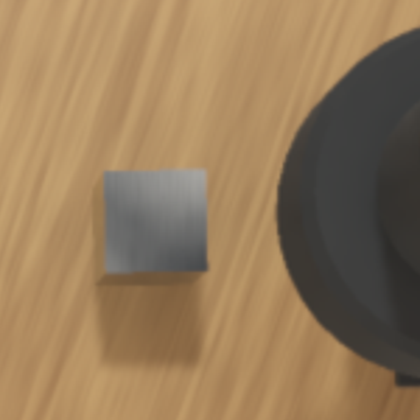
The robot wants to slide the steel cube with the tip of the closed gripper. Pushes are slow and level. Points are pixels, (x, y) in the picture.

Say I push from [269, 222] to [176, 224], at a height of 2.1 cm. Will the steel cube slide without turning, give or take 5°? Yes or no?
Yes
